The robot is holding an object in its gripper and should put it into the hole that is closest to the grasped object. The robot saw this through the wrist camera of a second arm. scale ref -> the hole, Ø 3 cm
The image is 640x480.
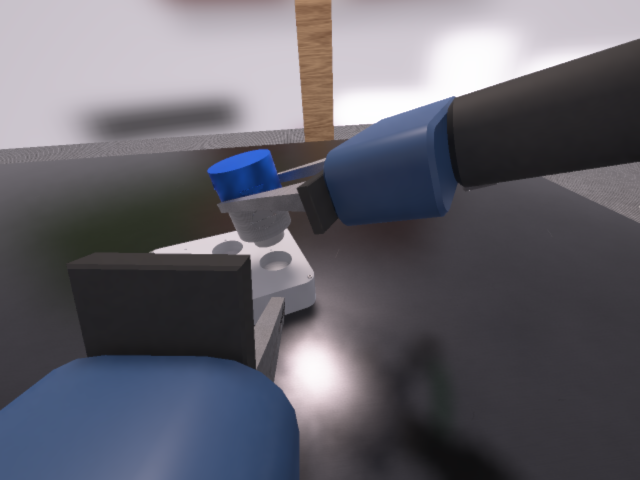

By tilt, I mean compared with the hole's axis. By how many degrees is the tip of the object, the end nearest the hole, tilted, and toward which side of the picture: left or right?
10.2° to the right

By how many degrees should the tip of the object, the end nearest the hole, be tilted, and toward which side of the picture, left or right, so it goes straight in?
10.2° to the left

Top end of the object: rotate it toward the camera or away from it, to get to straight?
Toward
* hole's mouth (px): (275, 260)
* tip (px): (269, 239)
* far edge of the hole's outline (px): (274, 251)
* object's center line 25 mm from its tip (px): (260, 214)
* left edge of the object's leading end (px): (255, 243)
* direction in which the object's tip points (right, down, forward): [0.23, 0.83, 0.51]
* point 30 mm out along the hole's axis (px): (271, 232)
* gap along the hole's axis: 23.9 mm
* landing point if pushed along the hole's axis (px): (273, 260)
